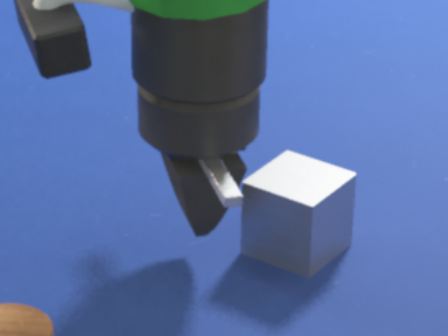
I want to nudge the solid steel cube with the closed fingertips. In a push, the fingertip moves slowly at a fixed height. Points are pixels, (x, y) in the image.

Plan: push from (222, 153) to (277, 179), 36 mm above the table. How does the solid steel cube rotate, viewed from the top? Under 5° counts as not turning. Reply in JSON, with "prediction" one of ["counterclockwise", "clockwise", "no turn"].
{"prediction": "no turn"}
